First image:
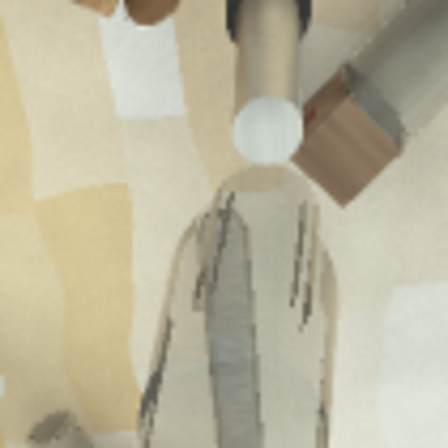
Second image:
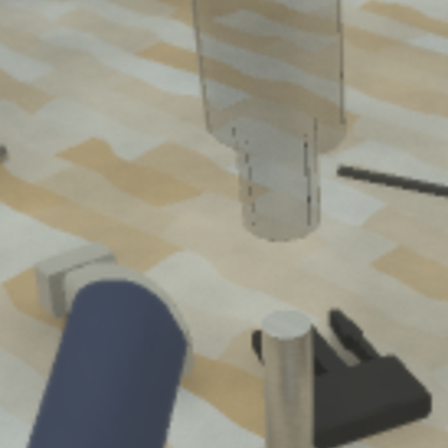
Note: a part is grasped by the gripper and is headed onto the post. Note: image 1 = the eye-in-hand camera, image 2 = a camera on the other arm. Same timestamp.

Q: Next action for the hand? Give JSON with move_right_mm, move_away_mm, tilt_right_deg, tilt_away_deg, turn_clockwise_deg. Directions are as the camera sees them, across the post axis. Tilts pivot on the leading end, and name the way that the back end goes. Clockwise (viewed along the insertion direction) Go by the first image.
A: {"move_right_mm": 0.3, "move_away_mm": 0.1, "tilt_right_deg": 4, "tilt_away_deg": -1, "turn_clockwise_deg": 0}
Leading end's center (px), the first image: (264, 216)
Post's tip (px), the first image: (267, 131)
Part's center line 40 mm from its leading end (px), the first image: (234, 428)
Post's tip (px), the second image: (286, 323)
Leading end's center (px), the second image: (282, 220)
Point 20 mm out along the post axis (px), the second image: (284, 225)
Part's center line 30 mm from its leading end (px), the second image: (269, 52)
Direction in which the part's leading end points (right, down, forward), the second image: [0.01, 0.76, 0.65]
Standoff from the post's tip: 20.9 mm
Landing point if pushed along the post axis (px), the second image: (284, 324)
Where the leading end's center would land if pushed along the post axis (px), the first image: (265, 130)
